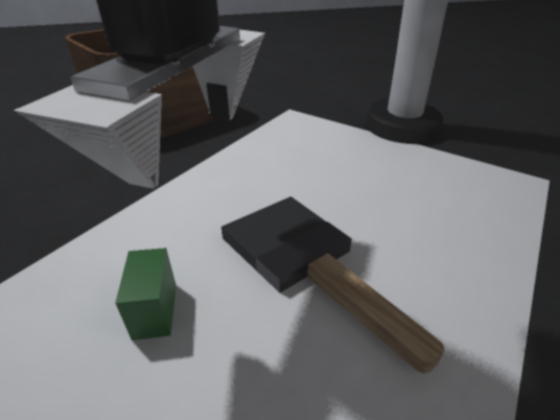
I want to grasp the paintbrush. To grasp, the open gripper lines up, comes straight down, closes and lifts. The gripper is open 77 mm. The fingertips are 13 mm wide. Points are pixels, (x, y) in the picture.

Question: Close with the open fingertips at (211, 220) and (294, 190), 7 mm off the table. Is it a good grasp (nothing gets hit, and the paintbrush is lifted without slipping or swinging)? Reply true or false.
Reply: false
